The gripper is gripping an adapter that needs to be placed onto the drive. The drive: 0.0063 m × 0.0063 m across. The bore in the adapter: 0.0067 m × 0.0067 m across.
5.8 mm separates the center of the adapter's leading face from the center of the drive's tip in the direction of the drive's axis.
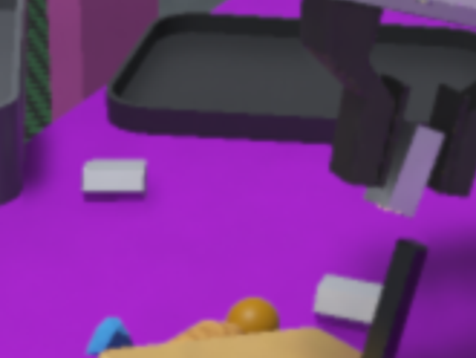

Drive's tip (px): [413, 241]
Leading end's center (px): [388, 207]
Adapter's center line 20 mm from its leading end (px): [417, 133]
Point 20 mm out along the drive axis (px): [437, 165]
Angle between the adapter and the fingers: 11.6°
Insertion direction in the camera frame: [-0.29, 0.96, 0.00]
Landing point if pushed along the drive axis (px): [381, 229]
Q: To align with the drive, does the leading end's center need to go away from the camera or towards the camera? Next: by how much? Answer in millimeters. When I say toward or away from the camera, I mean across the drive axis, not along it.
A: Hard to tell from this view: probably between 14 mm towards and 1 mm away. A closer look or another angle would help.
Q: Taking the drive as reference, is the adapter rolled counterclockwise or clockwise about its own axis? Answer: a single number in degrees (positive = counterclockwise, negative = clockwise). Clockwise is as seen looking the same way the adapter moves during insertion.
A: 1.4
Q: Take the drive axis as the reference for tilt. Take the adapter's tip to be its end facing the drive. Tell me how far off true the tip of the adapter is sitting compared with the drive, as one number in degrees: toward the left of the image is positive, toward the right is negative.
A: 3.9°
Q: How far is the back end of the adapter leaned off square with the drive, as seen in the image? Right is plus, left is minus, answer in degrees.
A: 3.9°
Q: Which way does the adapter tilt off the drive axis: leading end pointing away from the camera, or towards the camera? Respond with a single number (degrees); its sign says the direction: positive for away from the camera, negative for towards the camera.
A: -6.3
